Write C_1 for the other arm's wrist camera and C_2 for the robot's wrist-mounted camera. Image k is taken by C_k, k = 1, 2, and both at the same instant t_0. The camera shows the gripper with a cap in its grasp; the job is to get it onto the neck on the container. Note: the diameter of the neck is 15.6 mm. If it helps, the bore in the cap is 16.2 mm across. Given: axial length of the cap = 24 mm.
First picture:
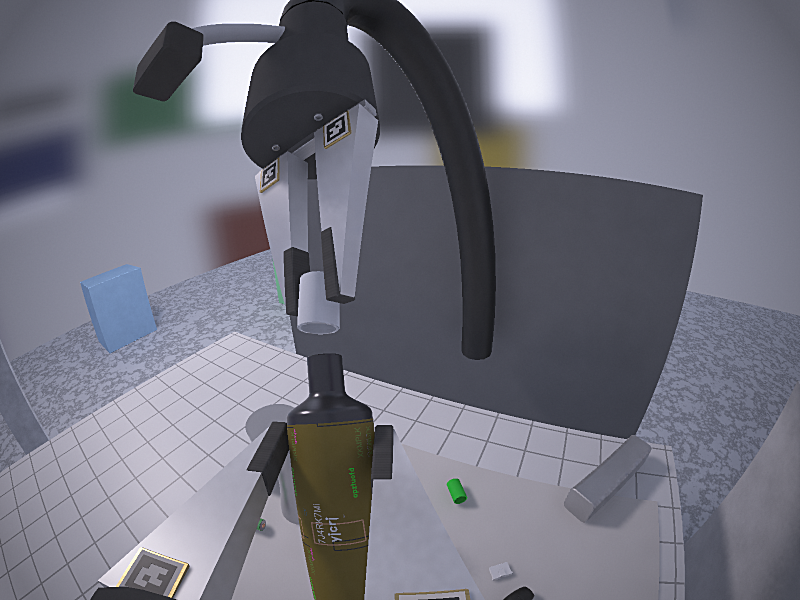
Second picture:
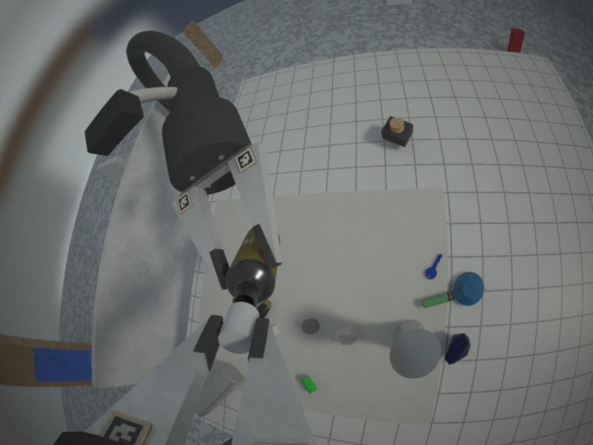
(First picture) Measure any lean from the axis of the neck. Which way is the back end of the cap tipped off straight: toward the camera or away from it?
The back end is tipped away from the camera.

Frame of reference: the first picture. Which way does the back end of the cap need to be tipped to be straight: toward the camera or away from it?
The back end needs to be tipped toward the camera.

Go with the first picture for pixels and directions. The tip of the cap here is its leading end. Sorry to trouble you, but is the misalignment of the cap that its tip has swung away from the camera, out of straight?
No

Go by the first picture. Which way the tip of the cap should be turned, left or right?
It should be turned to the right.

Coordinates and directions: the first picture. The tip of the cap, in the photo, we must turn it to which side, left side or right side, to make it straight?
right

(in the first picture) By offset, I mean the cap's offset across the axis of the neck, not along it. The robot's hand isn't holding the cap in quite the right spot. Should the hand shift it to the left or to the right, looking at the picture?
It should shift it to the right.
